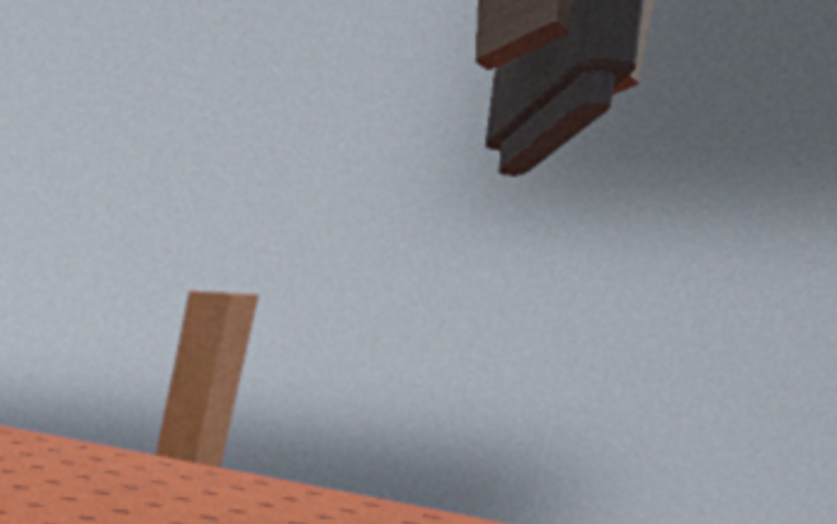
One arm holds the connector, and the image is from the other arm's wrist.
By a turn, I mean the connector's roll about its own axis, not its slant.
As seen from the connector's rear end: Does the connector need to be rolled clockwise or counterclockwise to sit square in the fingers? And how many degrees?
counterclockwise, 28°
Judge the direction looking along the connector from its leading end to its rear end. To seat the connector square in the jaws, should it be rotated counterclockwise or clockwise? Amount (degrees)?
clockwise, 28°
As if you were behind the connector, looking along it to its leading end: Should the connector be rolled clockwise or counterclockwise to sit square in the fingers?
counterclockwise
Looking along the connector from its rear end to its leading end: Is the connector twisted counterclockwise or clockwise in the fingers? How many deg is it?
clockwise, 28°
